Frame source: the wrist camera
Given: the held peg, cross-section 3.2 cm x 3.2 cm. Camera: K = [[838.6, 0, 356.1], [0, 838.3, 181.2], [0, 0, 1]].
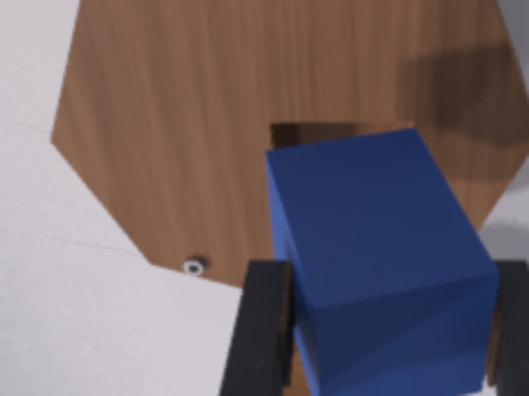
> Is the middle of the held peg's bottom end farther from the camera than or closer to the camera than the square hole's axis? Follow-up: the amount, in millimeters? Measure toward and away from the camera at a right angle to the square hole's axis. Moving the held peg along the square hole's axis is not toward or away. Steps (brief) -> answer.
Leading end at (342, 198), square hole at (343, 178)
Gap along the axis ≈ 20.0 mm
Pushed straight in, it lands at (343, 144)
Its miss has a component of 34.1 px closer to the camera
Scale that way ≈ 3.29 px/mm
Offset = 34.1 / 3.29 = 10.4 mm
Answer: Closer, 10.4 mm
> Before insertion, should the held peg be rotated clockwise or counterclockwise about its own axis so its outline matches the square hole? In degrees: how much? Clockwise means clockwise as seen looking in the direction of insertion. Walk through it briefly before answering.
Across its leading end, its midline runs from (270, 211) to (412, 186)
Matched to the square hole, that would run from (270, 212) to (412, 186)
So it's rolled about 1° clockwise
Answer: Counterclockwise, 1 deg
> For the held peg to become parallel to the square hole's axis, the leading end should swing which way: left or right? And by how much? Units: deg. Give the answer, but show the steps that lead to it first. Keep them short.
Leading end at (342, 198)
30 mm back along its center line: (381, 294)
If it were straight, that would be at (340, 300)
The difference has a component of 41.2 px right
At about 5.24 px/mm, that's 41.2 / 5.24 = 7.9 mm
Its tail end leans asin(7.9 / 30) = 15° that way, so its leading end points left
Answer: Right, 15 deg
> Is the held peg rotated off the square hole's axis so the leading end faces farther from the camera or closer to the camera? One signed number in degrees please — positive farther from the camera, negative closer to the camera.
2
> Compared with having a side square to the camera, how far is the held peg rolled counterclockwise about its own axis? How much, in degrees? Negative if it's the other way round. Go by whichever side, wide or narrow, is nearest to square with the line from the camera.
-16
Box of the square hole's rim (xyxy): [271, 122, 412, 229]
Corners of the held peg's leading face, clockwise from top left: (264, 150), (415, 127), (409, 240), (274, 265)
